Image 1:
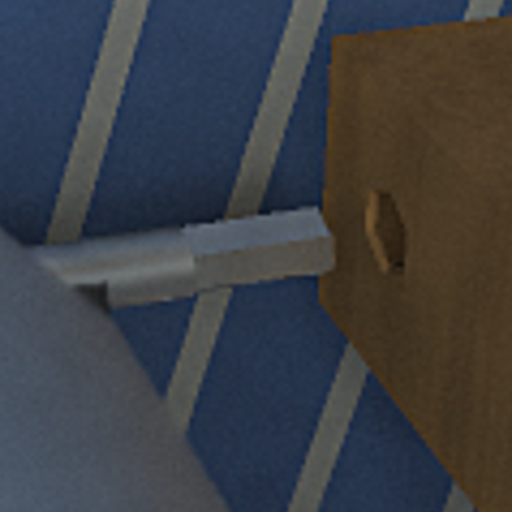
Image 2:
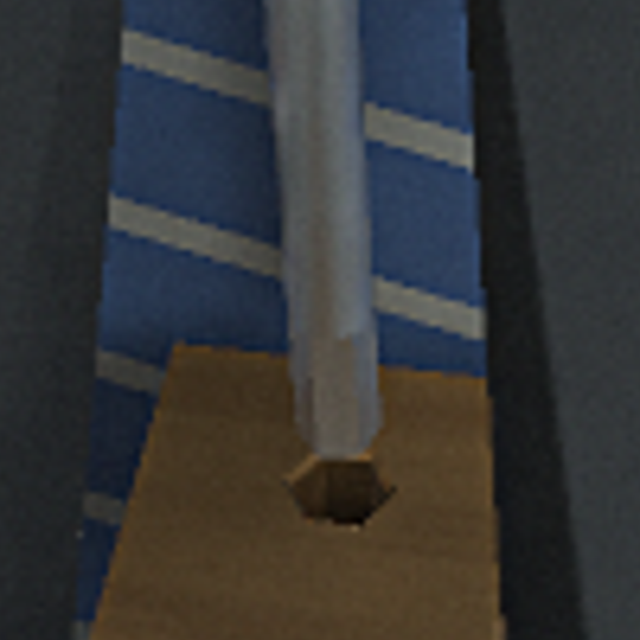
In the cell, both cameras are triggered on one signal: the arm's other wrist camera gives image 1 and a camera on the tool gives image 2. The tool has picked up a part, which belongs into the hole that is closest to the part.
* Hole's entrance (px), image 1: (385, 231)
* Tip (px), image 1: (323, 239)
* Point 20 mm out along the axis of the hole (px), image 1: (108, 265)
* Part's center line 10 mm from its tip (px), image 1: (183, 260)
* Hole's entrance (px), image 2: (340, 485)
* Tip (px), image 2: (339, 432)
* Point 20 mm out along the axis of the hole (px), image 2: (336, 239)
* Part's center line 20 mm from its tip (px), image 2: (322, 176)
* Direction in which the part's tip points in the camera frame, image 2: [0.05, 0.84, 0.54]
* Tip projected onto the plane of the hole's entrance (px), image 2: (339, 486)
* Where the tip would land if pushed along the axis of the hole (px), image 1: (386, 232)

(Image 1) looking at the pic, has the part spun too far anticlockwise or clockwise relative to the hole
anticlockwise

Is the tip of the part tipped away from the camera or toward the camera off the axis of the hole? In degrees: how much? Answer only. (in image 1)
1.6° toward

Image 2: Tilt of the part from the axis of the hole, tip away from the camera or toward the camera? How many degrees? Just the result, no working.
0.8° toward

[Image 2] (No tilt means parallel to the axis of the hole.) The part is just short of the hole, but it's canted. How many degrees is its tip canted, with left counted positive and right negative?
-2.1°

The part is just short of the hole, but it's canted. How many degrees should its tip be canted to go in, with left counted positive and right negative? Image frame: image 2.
+2.1°
